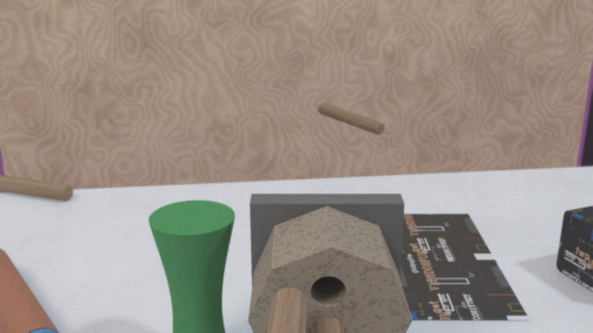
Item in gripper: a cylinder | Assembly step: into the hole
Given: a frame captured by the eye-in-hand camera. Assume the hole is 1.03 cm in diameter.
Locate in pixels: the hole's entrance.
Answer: (328, 291)

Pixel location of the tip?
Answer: (290, 301)

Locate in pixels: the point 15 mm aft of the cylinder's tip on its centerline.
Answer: (286, 330)

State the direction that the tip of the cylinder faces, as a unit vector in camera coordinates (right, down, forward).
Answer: [0.05, -0.31, 0.95]

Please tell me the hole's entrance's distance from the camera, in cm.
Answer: 20.0 cm

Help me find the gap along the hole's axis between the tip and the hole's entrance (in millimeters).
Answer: 4.7 mm

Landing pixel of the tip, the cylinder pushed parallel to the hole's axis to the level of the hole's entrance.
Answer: (290, 293)

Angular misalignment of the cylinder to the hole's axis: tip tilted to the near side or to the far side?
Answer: Far side

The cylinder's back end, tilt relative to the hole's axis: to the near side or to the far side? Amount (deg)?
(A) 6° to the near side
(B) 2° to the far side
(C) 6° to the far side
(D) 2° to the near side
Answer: D

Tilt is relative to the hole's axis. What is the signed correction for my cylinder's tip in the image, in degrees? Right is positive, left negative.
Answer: -3°
